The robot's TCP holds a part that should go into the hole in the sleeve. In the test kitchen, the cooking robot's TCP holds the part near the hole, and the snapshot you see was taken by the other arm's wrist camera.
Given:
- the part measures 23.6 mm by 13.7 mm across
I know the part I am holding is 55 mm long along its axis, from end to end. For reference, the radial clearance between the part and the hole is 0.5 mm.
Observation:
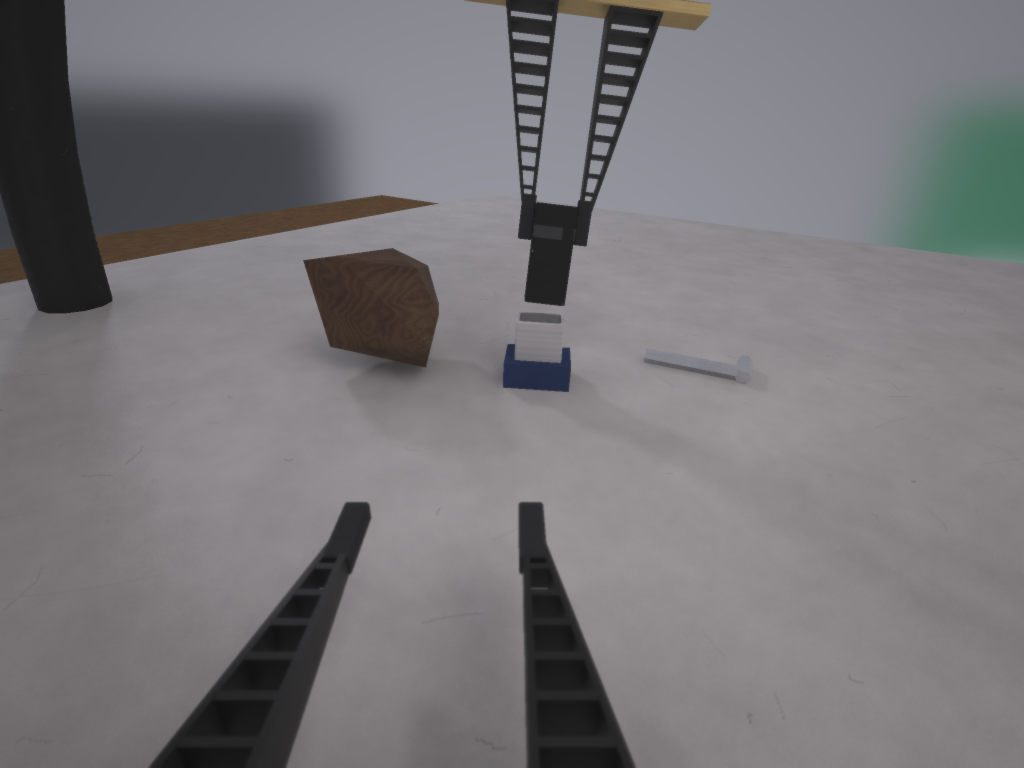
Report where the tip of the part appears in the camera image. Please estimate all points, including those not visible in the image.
[544, 302]
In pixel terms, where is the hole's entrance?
[540, 317]
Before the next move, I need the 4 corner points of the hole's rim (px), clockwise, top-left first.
[520, 312], [561, 315], [561, 323], [519, 321]
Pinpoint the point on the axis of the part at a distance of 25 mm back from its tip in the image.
[549, 259]
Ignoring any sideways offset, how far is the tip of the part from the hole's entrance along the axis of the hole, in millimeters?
8.2 mm
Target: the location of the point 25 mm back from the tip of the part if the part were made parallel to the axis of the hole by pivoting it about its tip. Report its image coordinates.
[546, 260]
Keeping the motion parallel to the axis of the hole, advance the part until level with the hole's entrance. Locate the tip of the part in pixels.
[543, 315]
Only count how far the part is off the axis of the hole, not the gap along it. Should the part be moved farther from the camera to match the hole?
No
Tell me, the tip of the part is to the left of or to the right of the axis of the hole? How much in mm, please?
right, 1.5 mm
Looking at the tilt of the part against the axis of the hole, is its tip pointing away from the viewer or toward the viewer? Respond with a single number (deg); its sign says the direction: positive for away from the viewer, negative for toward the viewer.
-9.8
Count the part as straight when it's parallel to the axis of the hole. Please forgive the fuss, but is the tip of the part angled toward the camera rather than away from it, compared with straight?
Yes
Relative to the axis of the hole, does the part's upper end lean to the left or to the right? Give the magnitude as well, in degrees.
right, 3.6°
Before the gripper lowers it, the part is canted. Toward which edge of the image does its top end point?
Right
